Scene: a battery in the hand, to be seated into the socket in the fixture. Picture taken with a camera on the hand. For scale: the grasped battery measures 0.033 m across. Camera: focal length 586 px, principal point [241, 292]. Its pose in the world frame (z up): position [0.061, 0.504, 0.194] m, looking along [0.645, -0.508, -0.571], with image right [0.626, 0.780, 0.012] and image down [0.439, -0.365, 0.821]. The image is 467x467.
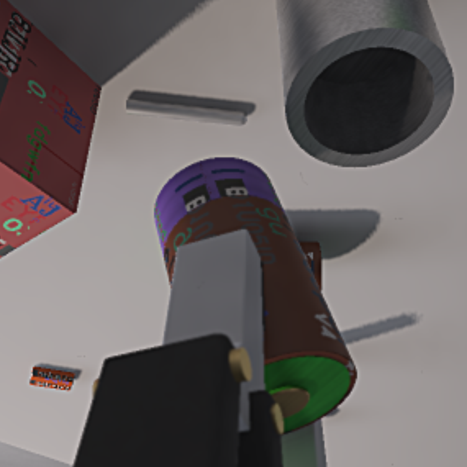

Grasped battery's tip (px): [214, 207]
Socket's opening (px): [368, 105]
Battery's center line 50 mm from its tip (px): [266, 356]
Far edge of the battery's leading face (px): [225, 248]
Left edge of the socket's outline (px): [303, 113]
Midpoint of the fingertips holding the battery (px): [255, 321]
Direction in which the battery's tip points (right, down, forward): [-0.25, -0.74, 0.63]
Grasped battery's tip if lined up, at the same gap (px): [378, 153]
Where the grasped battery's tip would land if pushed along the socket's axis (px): [215, 160]
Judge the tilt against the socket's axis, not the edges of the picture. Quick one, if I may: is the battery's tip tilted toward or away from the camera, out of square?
Away
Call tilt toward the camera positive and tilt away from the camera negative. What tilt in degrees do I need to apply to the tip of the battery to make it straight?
+4°
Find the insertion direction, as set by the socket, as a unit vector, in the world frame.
[0.00, 0.00, -1.00]
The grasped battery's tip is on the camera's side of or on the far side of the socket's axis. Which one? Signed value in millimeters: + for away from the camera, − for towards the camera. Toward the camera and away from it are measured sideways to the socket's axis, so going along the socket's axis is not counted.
12.8
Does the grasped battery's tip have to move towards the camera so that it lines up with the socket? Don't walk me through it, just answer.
Yes
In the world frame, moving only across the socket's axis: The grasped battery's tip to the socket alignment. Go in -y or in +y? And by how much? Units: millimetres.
+y, 43.2 mm
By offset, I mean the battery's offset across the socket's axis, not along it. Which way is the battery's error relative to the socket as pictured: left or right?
Left
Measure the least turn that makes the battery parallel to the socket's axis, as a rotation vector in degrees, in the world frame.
[14, -5, 0]
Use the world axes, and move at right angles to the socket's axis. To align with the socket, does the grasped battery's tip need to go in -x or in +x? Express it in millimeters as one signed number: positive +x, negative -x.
11.1
